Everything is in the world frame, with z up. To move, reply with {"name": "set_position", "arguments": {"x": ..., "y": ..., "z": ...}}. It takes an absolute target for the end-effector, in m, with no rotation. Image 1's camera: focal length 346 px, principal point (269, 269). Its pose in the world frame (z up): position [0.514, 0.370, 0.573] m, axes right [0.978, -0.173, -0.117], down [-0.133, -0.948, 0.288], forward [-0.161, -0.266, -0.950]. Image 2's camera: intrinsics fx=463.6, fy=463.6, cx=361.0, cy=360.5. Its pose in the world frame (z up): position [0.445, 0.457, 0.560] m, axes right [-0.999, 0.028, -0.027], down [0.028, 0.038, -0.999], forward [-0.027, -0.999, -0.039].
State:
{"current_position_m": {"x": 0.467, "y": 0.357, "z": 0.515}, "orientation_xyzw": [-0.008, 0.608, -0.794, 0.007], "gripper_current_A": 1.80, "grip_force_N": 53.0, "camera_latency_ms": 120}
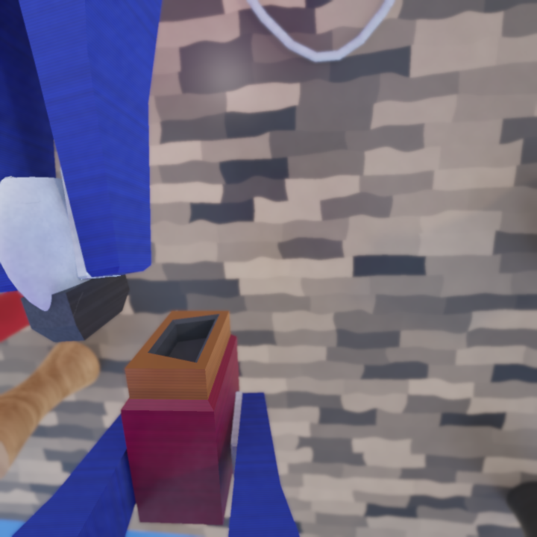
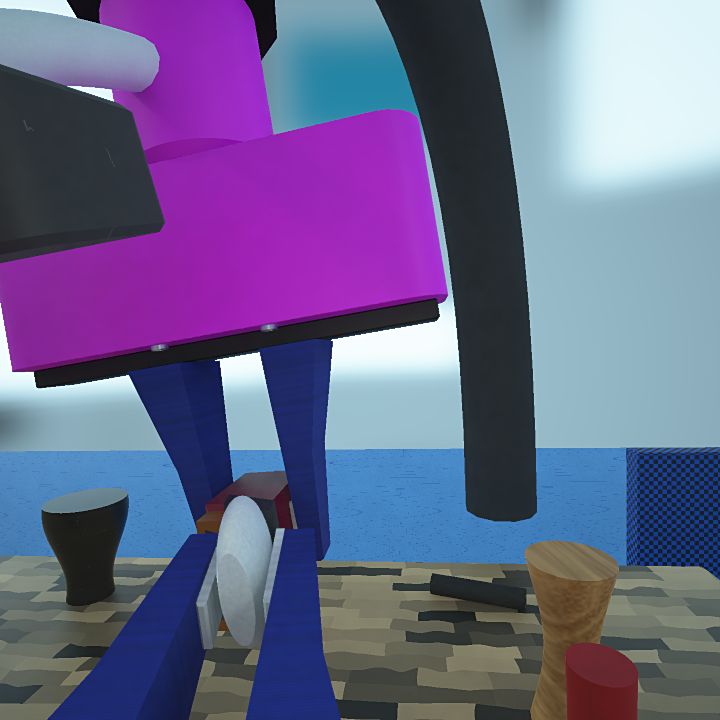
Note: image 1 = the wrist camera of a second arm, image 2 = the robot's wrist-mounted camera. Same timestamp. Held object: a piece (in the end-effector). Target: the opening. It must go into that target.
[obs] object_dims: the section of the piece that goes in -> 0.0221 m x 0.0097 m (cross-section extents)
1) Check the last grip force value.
53.0 N
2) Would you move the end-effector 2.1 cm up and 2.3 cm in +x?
{"name": "set_position", "arguments": {"x": 0.490, "y": 0.357, "z": 0.536}}
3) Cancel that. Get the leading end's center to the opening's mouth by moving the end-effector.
{"name": "set_position", "arguments": {"x": 0.478, "y": 0.345, "z": 0.498}}
